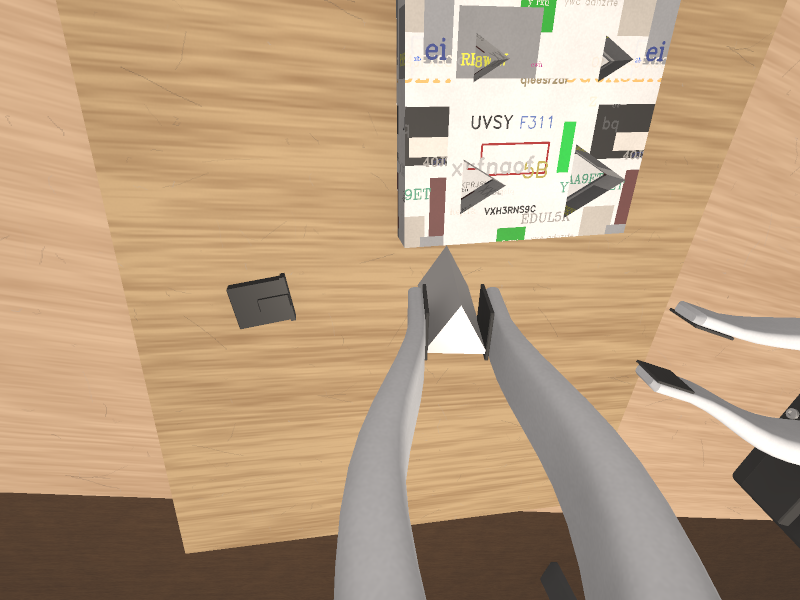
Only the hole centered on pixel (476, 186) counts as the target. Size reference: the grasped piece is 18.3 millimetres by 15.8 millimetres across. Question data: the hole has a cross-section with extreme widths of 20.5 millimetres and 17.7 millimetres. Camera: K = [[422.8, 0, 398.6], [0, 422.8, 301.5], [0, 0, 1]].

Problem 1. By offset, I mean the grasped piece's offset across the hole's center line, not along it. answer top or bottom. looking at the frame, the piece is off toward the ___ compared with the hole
bottom
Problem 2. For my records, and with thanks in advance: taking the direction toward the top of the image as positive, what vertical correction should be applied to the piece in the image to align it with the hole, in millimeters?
+25.0 mm
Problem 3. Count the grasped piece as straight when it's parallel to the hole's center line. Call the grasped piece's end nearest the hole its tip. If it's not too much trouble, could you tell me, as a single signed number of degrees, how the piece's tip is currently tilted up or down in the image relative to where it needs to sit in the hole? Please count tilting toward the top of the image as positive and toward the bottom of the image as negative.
+4°
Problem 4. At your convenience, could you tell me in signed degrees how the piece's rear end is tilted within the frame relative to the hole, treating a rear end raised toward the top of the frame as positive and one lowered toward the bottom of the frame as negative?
-4°
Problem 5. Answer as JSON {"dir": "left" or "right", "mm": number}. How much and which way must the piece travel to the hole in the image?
{"dir": "right", "mm": 17.7}
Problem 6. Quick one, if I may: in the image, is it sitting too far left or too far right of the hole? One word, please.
left
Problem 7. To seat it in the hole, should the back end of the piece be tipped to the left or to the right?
right
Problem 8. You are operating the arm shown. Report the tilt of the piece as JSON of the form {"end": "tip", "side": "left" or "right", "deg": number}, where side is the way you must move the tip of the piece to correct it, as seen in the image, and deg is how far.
{"end": "tip", "side": "left", "deg": 11}
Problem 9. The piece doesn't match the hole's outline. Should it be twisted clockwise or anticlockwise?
anticlockwise
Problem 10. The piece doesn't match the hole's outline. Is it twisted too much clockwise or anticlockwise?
clockwise
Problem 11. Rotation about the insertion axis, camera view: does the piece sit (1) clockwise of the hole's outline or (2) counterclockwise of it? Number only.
1
